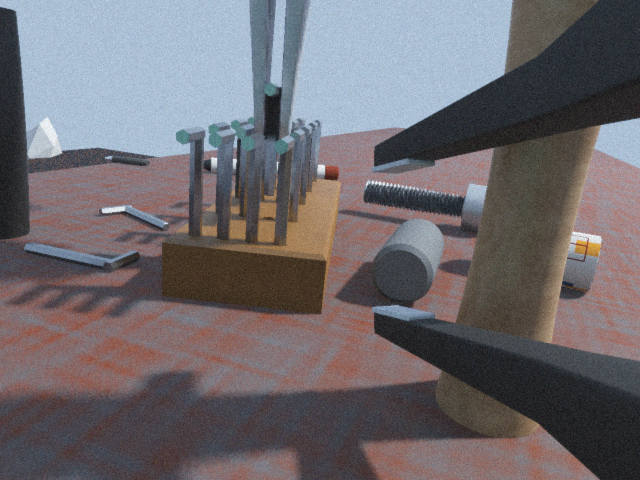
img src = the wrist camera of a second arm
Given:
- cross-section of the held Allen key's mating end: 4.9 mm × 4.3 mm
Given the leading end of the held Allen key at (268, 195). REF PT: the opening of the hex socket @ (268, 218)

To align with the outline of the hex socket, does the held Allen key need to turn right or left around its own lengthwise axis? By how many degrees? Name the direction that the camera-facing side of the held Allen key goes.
Hard to tell from this view: somewhere between 20.0° left and 20.0° right. A closer look or another angle would help.
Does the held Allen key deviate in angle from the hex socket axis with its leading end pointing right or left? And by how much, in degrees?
0.1° right
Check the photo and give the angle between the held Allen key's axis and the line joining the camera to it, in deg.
78.9
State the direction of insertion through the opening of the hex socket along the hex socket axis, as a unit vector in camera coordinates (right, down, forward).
[-0.09, 0.95, 0.28]
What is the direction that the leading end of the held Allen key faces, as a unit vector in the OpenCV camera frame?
[-0.09, 0.96, 0.27]
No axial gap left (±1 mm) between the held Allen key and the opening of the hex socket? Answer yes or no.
No
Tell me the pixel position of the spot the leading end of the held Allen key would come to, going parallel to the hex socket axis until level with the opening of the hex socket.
(267, 220)
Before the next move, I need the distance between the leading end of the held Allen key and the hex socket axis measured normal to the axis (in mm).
3.8
